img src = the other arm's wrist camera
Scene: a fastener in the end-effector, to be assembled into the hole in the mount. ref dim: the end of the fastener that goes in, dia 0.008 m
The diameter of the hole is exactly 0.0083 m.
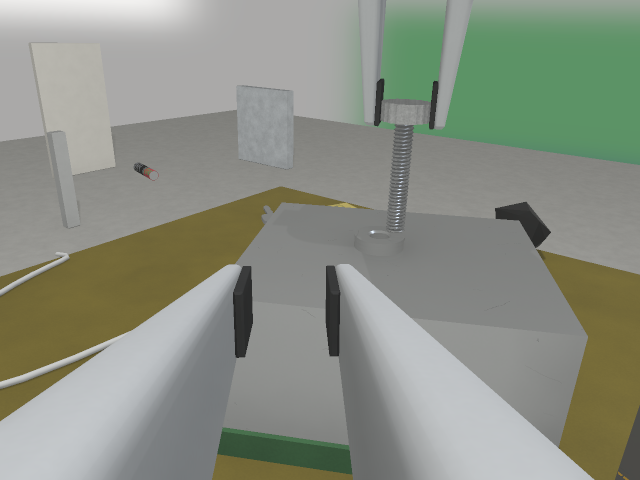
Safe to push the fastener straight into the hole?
Not yet. Shift the fastener 6 mm left and 7 mm towards the camera. Then slide it straight in.

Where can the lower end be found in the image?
(395, 229)

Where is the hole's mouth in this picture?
(379, 234)

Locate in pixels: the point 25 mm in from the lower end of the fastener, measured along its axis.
(400, 172)

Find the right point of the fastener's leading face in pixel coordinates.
(404, 230)

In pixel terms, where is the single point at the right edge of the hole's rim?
(389, 235)

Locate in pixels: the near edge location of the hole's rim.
(379, 238)

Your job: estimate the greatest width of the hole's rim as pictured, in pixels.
20

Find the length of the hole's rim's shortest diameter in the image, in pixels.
7

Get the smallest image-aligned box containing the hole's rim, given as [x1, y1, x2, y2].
[369, 231, 389, 238]

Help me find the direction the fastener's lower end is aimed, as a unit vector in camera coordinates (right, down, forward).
[-0.03, 0.92, 0.38]

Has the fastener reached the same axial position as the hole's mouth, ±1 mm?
yes

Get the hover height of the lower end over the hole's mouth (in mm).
0

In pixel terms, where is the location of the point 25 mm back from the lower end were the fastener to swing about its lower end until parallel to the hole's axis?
(400, 172)

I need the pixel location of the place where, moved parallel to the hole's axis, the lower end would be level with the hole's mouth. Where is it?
(395, 230)
